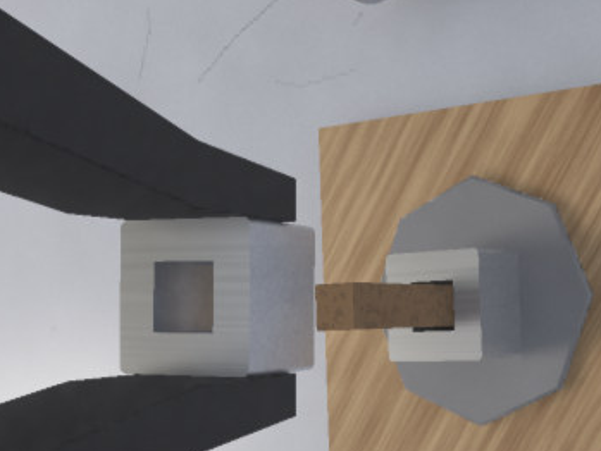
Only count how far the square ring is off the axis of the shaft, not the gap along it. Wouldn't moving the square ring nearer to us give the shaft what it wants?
Yes
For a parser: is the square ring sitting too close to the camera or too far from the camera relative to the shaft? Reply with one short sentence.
It is too far from the camera.
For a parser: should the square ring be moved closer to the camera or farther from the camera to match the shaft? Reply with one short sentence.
It should be moved closer to the camera.
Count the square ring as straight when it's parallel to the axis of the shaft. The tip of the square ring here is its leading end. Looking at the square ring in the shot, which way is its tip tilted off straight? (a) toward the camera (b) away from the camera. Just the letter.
b
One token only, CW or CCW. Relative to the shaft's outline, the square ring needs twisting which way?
CCW
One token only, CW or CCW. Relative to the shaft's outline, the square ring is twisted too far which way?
CW
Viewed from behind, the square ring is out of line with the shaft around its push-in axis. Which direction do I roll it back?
Counterclockwise
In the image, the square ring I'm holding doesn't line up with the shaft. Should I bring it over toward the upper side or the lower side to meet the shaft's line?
lower
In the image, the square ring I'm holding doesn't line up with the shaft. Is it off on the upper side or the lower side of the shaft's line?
upper
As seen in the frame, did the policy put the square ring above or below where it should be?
Above
